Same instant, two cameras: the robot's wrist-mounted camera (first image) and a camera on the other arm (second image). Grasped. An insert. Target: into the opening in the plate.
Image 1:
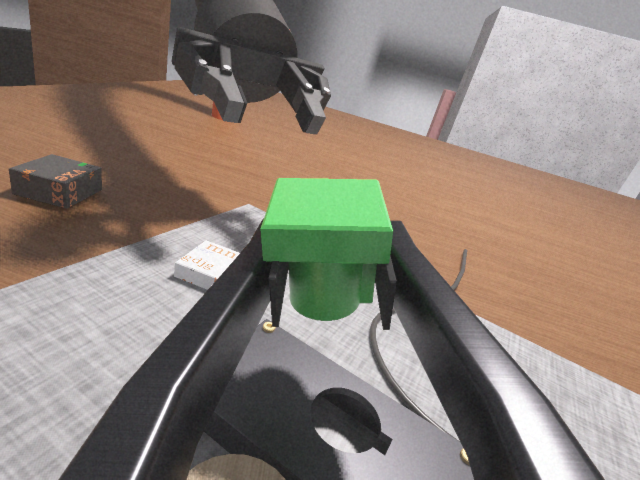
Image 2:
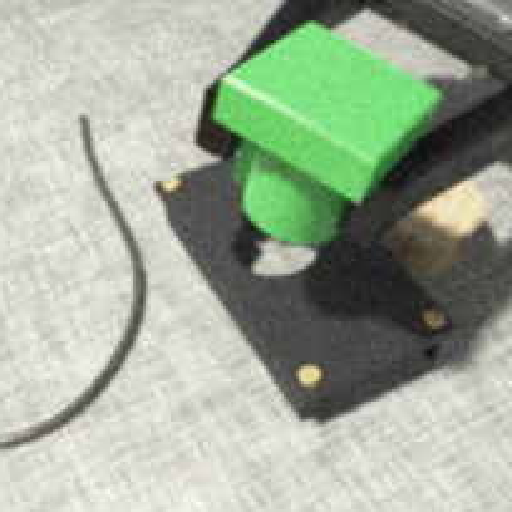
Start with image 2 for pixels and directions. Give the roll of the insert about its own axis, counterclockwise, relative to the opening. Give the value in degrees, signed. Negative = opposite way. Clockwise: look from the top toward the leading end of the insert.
30
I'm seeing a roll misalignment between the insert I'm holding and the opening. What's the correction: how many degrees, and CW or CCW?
30° CW
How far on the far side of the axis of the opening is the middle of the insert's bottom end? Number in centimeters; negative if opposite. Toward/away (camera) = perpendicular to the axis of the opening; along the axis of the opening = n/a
-2.79
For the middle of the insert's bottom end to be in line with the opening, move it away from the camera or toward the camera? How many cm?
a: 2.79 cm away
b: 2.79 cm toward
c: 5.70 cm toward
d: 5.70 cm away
a
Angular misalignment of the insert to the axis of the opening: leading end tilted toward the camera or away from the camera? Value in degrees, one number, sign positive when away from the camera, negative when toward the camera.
4
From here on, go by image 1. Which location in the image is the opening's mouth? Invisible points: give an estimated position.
[346, 417]
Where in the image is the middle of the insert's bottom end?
[324, 296]
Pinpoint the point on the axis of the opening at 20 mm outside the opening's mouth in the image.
[360, 383]
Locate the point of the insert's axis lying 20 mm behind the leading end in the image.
[325, 254]
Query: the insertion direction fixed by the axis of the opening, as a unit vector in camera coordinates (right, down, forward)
[-0.24, 0.86, 0.45]
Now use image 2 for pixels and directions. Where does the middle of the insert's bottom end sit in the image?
[295, 206]
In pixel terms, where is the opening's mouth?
[275, 243]
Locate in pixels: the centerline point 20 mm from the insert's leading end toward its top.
[314, 152]
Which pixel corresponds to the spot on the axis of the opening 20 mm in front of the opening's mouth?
[274, 198]
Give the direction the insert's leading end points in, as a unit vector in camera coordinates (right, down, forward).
[-0.25, 0.48, 0.84]
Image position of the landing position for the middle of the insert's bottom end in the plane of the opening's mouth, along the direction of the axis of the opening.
[293, 305]
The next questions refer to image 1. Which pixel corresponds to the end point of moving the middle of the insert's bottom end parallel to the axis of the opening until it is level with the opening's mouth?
[302, 368]
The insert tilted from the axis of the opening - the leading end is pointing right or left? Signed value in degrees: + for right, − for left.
12
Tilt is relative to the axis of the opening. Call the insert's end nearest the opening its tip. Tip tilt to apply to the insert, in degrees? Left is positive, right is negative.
+12°
